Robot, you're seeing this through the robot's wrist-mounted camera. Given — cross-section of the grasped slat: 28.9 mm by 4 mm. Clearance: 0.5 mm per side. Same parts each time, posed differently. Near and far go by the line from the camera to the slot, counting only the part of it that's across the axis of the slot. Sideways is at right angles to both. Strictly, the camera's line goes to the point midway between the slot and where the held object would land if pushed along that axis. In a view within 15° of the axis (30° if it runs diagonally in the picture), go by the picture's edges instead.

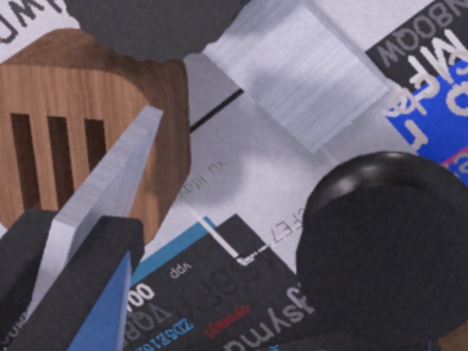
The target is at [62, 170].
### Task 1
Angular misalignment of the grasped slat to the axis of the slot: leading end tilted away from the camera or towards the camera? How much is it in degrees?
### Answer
0°
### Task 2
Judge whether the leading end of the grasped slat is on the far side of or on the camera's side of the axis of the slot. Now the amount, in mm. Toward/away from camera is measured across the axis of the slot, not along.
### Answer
21.2 mm to the camera's side
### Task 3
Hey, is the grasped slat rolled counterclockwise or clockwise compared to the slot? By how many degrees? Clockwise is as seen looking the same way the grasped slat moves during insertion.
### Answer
19° clockwise
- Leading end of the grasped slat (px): [138, 159]

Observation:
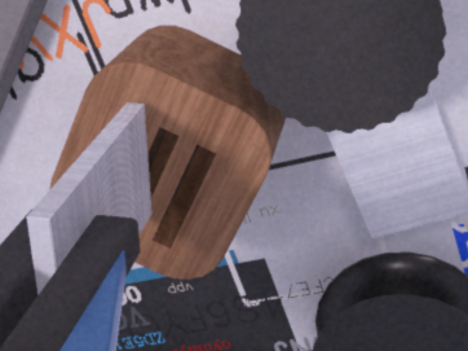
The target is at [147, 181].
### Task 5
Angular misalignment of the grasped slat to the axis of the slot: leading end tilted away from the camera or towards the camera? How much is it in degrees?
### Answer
1° towards
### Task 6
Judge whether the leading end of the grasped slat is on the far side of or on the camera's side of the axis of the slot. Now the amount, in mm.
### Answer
4.7 mm to the camera's side
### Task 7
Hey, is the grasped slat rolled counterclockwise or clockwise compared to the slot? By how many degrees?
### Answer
24° counterclockwise
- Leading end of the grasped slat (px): [140, 159]

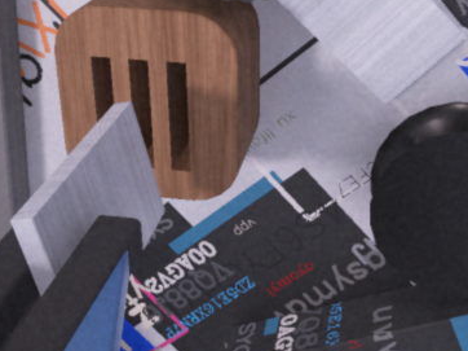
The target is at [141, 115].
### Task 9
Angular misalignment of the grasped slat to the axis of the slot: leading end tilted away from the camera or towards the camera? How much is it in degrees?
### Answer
1° towards
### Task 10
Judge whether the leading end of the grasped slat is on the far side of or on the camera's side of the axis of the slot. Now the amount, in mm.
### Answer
1.0 mm to the far side
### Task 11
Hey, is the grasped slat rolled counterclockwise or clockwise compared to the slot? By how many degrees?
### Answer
12° counterclockwise
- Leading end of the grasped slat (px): [140, 157]

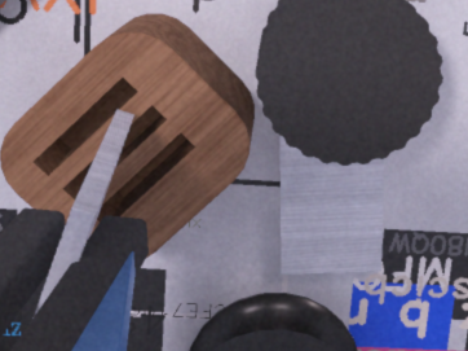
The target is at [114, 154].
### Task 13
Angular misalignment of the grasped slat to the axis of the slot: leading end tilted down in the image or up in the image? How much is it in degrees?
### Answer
4° up
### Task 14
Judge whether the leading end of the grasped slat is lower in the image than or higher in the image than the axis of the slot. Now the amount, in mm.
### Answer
1.9 mm lower
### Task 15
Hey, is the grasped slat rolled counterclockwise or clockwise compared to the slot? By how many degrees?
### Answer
26° counterclockwise
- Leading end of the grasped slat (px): [106, 166]

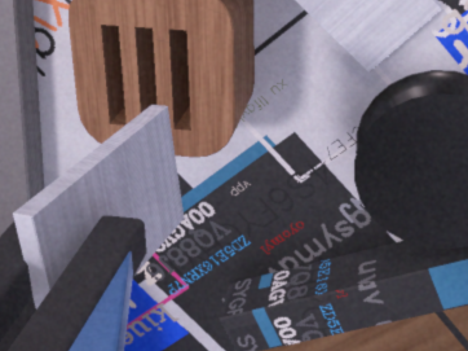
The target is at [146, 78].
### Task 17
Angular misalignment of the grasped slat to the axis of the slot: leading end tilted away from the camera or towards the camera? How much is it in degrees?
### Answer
7° towards
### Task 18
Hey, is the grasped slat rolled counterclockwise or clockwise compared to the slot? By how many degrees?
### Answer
5° counterclockwise
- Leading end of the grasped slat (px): [168, 162]

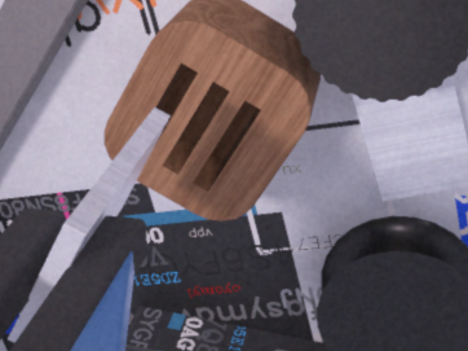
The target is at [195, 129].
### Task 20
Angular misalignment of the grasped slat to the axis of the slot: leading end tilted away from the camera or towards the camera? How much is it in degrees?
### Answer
0°
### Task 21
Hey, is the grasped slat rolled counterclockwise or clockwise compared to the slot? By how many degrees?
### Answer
2° counterclockwise
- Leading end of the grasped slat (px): [137, 159]

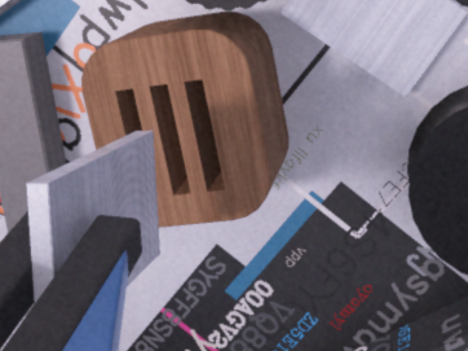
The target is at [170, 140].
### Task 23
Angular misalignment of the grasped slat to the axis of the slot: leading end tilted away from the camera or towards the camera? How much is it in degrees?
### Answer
5° away
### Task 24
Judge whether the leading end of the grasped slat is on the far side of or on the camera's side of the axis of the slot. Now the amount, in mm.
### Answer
3.5 mm to the far side
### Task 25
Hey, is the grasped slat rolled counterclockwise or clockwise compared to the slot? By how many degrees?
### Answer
6° clockwise
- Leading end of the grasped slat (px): [148, 192]

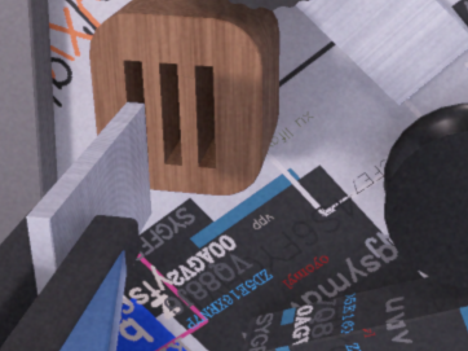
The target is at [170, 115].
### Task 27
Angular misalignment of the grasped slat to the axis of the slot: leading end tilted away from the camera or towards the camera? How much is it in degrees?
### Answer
0°
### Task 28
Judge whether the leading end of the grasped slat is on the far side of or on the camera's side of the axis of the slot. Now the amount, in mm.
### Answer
0.0 mm
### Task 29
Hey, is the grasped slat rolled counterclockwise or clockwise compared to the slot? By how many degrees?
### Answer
0°
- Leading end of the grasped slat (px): [140, 159]
